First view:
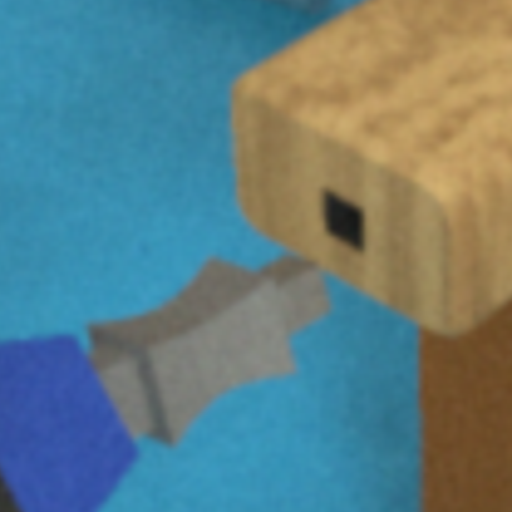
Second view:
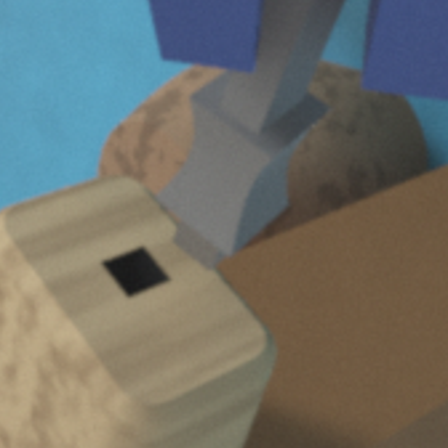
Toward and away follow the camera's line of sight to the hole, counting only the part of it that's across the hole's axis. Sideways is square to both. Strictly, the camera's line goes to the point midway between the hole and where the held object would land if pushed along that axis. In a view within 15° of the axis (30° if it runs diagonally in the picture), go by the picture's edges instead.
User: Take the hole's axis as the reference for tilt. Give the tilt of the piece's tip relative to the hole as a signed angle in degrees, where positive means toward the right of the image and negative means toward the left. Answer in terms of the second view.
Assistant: -3.1°
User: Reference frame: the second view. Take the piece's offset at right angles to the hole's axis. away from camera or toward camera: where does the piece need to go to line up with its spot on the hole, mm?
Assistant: toward camera, 2.9 mm
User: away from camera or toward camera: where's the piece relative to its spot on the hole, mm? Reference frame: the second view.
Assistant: away from camera, 2.9 mm
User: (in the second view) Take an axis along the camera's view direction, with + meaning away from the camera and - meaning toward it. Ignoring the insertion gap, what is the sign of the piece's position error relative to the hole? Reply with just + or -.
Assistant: +
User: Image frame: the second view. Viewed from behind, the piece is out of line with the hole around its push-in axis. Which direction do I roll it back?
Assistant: Clockwise
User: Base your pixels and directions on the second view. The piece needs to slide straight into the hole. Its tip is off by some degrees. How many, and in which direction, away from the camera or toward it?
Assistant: 4.3 degrees, away from the camera.
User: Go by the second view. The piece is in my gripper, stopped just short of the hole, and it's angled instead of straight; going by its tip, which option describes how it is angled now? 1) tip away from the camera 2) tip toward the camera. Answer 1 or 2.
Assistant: 1
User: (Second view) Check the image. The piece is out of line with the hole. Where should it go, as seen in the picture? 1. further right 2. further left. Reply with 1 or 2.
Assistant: 2
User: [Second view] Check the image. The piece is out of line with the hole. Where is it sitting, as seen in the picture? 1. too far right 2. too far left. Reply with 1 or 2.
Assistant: 1
